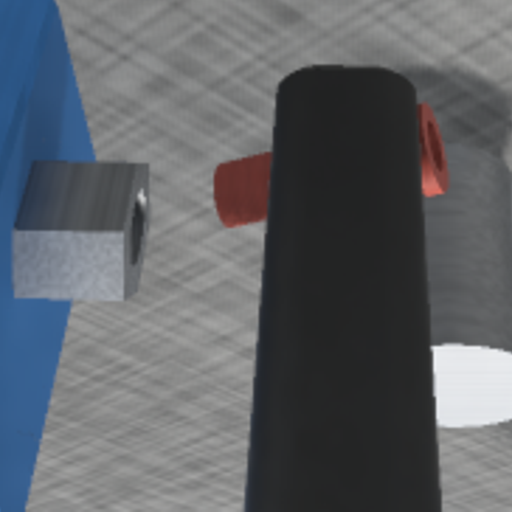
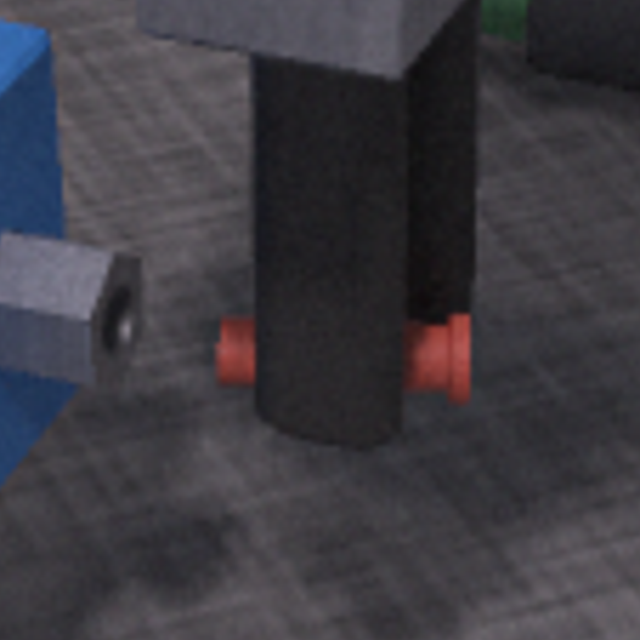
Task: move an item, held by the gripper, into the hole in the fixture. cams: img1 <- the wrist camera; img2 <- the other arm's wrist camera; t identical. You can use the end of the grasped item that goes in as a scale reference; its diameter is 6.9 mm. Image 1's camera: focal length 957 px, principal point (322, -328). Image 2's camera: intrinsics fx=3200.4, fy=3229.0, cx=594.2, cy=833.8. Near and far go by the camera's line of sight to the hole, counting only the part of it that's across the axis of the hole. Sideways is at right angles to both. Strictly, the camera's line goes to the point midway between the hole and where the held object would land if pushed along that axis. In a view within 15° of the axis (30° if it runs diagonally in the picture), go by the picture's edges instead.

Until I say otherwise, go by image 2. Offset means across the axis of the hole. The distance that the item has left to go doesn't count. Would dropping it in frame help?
No
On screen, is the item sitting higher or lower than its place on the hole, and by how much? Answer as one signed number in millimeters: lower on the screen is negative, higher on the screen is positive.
-0.9 mm
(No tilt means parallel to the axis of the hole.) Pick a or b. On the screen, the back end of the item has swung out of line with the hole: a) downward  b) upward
b
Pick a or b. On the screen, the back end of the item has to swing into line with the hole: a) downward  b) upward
a
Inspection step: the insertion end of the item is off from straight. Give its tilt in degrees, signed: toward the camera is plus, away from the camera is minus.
19°
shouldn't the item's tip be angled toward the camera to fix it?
no
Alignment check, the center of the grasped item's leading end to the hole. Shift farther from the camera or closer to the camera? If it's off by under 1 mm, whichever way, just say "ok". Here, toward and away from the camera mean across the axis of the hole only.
Closer
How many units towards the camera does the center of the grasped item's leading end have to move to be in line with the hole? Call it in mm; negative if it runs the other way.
3.6
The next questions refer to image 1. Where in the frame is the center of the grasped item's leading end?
(225, 195)
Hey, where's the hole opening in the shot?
(137, 227)
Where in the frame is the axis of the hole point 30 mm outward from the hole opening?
(395, 234)
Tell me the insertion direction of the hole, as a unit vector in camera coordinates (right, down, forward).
[-1.00, -0.01, 0.03]
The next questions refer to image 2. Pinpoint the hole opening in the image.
(117, 321)
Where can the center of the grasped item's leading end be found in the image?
(219, 351)
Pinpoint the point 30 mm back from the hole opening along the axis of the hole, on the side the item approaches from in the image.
(391, 377)
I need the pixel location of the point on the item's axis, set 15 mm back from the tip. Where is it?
(364, 355)
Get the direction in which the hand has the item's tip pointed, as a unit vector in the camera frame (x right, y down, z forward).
[-0.99, -0.02, -0.11]
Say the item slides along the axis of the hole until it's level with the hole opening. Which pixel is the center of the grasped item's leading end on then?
(128, 332)
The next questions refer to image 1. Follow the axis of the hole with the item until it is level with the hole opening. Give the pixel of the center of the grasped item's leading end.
(139, 193)
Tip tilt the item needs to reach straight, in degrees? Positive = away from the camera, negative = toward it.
-18°
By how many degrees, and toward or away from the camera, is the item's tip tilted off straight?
18 degrees, away from the camera.
